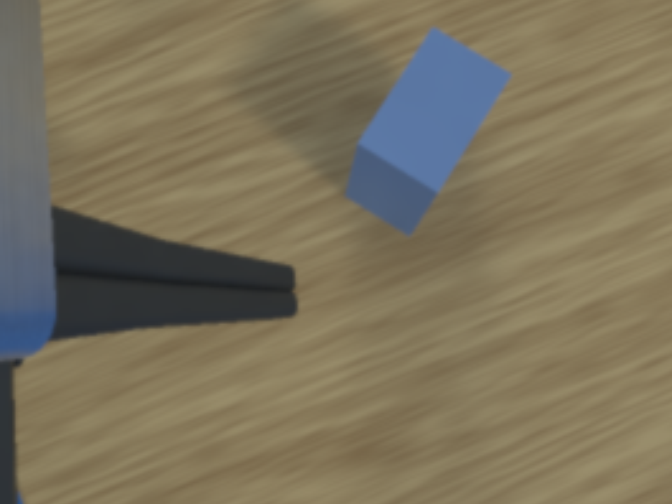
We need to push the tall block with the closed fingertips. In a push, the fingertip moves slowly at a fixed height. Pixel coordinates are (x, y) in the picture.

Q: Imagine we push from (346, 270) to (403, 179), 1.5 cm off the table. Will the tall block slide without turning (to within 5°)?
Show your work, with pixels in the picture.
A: In the picture, it goes mostly up.
The center of mass is at (420, 141). Projected to the push's height, it's at (411, 159).
The push's line passes through the center of mass.
Pushing up, through the center of mass, slides it with almost no turn.
Answer: Yes.
